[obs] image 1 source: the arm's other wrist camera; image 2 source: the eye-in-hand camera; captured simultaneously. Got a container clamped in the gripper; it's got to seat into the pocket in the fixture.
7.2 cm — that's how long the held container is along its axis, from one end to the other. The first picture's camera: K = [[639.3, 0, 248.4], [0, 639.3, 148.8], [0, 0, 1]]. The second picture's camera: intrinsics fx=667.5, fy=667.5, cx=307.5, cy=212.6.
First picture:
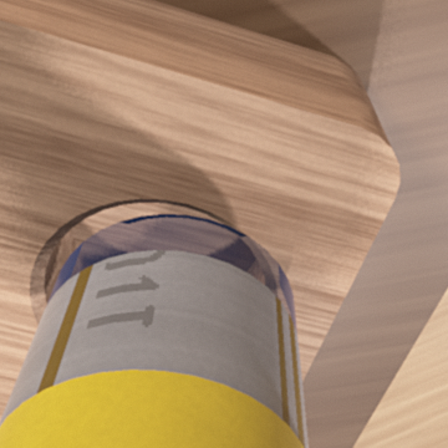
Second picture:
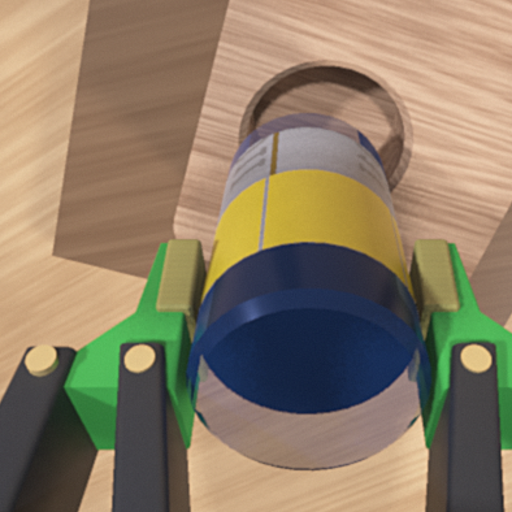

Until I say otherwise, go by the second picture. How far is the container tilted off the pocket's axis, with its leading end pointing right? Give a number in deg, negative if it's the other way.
0
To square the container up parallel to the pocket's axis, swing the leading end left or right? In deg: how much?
0 degrees
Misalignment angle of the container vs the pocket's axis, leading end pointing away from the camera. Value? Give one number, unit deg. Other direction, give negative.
+1
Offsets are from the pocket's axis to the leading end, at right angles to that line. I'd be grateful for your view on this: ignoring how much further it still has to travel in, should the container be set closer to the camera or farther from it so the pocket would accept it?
closer
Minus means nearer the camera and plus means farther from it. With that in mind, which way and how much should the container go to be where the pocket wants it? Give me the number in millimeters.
-6.5 mm
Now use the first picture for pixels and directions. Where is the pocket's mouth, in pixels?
(154, 303)
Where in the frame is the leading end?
(176, 304)
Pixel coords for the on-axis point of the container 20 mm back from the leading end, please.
(162, 406)
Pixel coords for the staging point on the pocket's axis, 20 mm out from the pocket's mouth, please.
(138, 392)
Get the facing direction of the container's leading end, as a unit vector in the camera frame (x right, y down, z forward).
[0.00, -0.48, 0.88]
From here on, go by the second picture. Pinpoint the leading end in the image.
(306, 182)
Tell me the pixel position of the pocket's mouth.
(325, 145)
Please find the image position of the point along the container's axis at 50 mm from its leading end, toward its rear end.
(308, 309)
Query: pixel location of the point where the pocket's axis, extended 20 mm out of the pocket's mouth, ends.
(327, 182)
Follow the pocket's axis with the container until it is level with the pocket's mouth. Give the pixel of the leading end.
(306, 168)
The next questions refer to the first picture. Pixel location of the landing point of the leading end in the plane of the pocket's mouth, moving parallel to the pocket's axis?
(180, 274)
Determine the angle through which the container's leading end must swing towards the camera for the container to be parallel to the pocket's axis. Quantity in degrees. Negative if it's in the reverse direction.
-1
